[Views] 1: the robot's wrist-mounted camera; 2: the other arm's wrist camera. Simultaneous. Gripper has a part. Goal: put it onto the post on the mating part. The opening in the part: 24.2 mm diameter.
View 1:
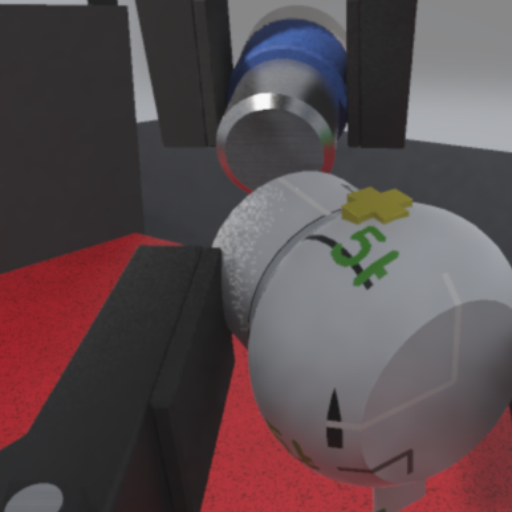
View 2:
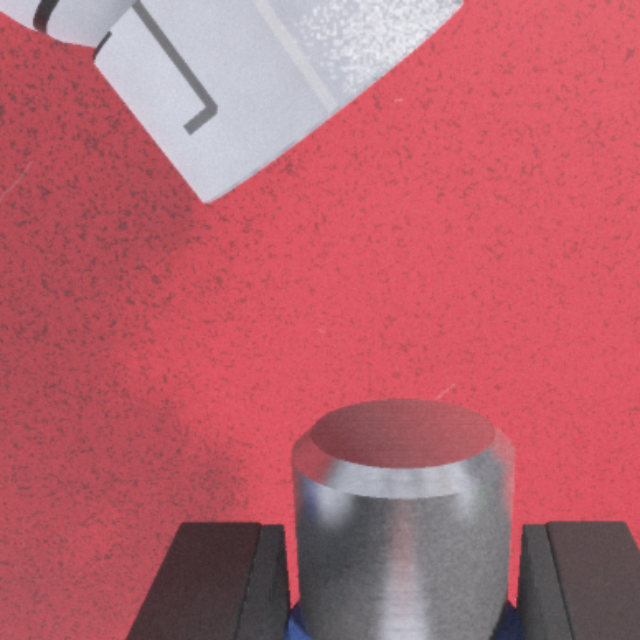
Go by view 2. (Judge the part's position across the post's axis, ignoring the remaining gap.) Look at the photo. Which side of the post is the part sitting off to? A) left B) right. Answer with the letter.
A

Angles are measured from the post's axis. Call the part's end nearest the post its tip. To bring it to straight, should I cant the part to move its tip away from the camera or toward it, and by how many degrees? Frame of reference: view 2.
Tip toward the camera, 2.3°

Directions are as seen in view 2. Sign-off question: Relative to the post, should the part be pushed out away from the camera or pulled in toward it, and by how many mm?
In toward the camera, 3 mm

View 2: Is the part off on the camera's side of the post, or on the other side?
the other side

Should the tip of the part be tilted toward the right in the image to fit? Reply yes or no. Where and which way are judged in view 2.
no
